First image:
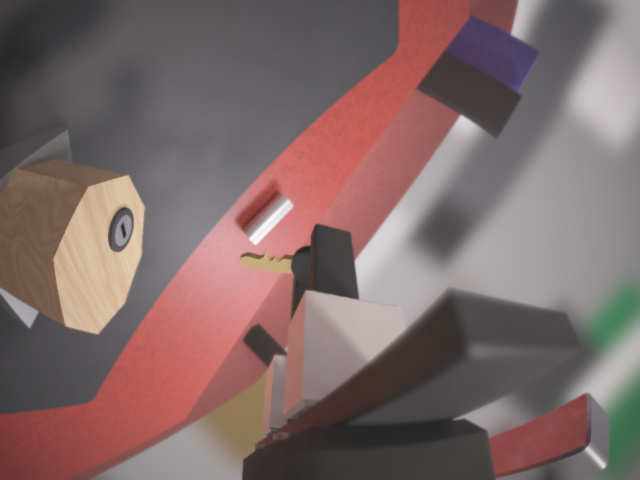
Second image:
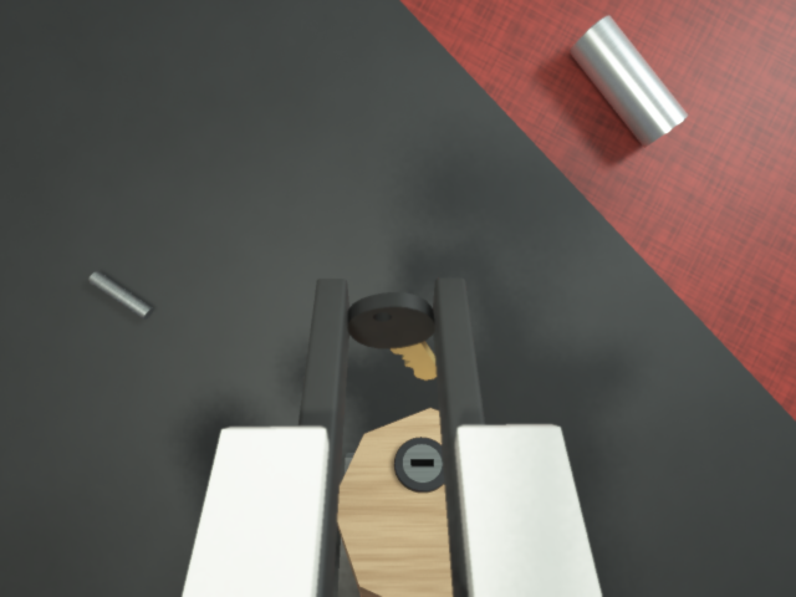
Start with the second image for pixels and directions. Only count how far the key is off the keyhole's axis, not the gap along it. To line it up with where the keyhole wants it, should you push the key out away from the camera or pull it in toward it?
Pull in

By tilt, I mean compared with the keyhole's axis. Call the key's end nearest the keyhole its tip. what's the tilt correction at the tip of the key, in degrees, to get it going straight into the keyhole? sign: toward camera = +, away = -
+10°

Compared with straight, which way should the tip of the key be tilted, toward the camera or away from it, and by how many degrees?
Toward the camera, 10°

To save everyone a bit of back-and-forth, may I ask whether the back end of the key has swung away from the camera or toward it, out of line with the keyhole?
Toward

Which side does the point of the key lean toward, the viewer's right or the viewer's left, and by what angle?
The viewer's right, 18°

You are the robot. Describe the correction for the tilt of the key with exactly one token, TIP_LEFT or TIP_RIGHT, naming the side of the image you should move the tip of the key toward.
TIP_LEFT

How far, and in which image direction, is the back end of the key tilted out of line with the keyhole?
18° to the left

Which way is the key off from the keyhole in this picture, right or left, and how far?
Left, 0.8 mm

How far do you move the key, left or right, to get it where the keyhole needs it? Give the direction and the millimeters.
0.8 mm right
